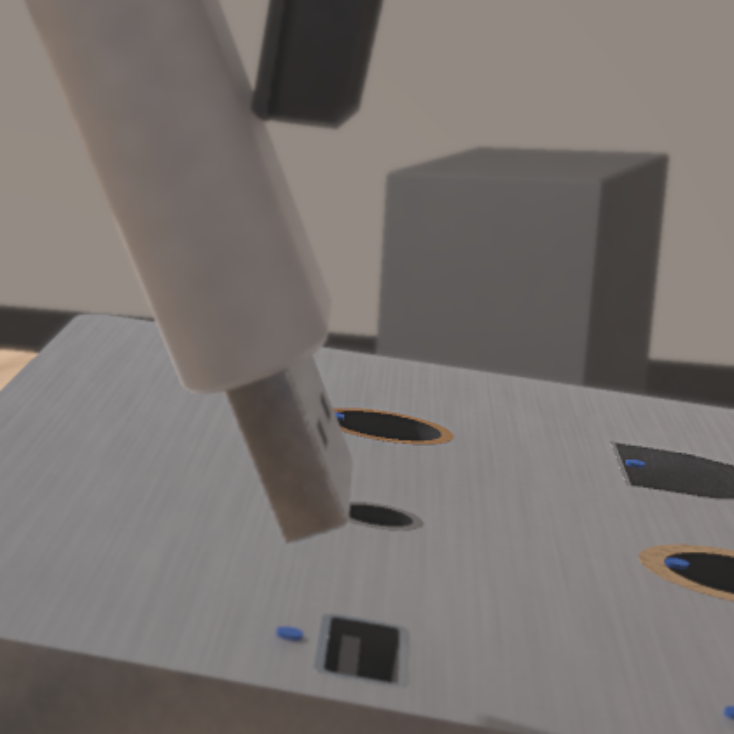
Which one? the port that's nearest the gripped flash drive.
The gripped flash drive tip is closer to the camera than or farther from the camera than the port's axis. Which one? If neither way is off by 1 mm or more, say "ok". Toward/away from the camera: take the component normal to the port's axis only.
closer

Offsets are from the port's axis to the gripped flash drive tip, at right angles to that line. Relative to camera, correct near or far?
Far

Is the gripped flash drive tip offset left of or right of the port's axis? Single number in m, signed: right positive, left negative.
-0.0048

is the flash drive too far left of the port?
yes

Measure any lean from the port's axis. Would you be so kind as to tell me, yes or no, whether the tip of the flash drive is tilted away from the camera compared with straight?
Yes

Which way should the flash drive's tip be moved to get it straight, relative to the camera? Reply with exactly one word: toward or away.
toward

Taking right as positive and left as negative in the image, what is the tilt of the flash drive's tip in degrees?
28.8°

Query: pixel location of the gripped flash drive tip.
(320, 502)

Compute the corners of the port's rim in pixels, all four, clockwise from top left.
(331, 616), (400, 628), (398, 685), (322, 671)

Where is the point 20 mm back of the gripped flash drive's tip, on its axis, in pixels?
(218, 240)

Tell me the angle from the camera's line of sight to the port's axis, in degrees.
71.1

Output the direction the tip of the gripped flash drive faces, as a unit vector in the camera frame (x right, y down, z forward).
[0.40, 0.86, 0.32]

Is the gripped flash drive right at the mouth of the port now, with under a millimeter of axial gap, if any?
no

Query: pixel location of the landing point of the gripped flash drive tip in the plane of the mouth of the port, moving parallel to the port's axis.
(292, 658)

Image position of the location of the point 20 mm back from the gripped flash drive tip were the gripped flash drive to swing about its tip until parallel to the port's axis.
(372, 215)
